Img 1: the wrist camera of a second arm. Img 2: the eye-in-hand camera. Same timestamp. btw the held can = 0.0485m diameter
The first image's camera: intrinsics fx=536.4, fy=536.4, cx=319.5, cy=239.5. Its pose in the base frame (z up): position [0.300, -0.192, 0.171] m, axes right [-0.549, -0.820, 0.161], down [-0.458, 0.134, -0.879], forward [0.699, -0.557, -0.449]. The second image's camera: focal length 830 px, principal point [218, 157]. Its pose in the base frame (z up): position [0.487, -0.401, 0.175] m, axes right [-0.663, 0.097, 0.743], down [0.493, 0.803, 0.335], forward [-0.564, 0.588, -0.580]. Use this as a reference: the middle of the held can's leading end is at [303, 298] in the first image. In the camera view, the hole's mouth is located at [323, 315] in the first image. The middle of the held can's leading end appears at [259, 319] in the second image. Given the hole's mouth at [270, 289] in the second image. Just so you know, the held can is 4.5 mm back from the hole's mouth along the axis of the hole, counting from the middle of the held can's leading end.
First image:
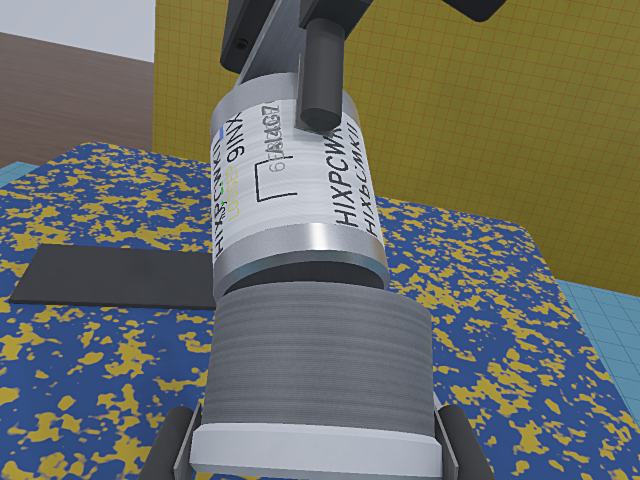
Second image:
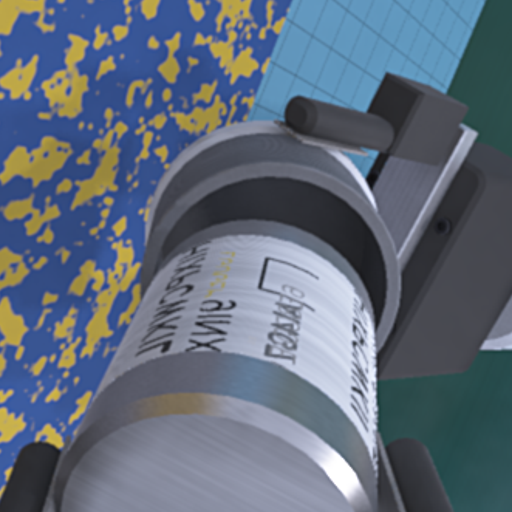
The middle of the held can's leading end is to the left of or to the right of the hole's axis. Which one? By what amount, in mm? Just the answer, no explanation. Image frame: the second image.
3.2 mm left
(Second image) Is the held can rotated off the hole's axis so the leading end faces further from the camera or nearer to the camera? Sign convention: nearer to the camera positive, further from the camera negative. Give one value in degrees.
5
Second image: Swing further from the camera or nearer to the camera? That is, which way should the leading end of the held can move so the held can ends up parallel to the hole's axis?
Further
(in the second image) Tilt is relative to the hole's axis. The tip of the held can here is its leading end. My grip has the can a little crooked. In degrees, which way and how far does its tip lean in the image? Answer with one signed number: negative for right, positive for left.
-10°
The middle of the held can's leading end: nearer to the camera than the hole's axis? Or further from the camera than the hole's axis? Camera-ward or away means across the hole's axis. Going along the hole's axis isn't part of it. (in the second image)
Further
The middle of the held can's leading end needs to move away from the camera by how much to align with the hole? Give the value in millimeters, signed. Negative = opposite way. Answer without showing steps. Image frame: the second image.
-4.6
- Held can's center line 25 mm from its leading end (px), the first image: [295, 220]
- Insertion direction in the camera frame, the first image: [-0.05, 0.92, -0.39]
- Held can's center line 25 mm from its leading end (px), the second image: [243, 388]
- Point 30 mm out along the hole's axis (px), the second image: [280, 353]
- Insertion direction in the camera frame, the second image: [0.00, -0.24, 0.97]
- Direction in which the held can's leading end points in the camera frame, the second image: [0.16, -0.34, 0.93]
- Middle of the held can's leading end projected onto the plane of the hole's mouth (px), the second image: [258, 310]
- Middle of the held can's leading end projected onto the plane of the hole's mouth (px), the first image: [302, 314]
